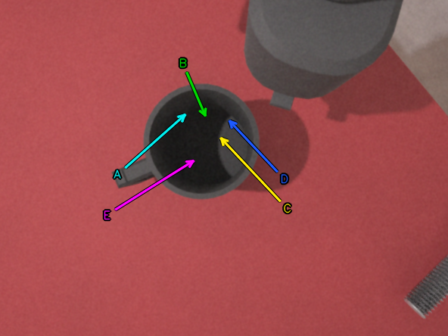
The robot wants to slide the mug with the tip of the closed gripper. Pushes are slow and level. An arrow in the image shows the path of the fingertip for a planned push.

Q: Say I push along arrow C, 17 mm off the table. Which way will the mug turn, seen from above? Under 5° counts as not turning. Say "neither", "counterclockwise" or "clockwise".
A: counterclockwise
